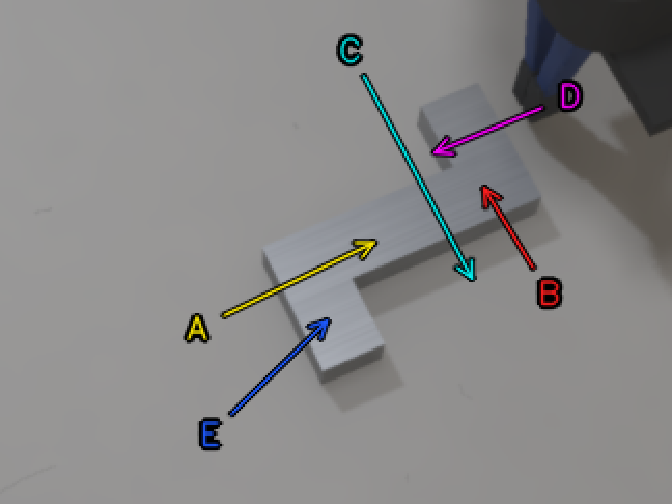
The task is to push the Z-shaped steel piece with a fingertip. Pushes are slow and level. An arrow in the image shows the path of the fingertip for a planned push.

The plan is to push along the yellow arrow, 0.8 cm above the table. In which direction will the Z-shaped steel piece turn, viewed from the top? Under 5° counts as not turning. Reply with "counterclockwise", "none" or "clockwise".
none
